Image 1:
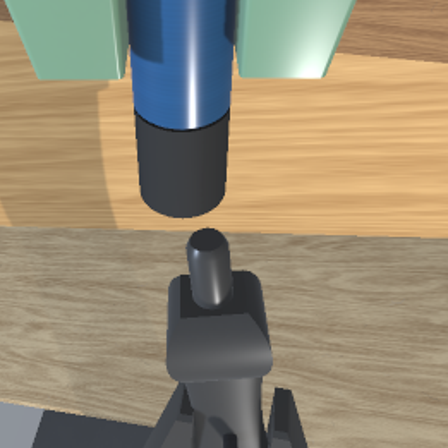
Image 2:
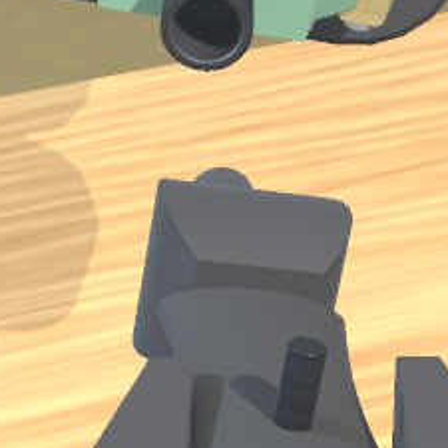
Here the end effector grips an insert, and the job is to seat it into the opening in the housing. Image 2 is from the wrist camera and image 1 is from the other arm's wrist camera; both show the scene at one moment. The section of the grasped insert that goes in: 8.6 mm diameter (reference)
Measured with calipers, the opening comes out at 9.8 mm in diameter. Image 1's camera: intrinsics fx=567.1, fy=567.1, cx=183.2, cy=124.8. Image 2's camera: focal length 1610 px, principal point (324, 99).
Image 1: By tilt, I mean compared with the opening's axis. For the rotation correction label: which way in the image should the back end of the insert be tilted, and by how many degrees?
Left, 6°
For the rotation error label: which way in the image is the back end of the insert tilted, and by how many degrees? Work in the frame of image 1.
Right, 6°
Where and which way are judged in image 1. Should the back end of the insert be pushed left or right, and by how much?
Left, 6°
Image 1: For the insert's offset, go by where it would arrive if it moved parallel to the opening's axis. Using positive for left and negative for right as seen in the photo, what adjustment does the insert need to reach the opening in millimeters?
+4.2 mm
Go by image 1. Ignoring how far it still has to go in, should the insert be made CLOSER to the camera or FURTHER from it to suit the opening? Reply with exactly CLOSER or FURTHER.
CLOSER
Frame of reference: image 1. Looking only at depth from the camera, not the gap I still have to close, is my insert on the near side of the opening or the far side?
It's on the far side.
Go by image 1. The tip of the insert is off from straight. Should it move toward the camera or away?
toward
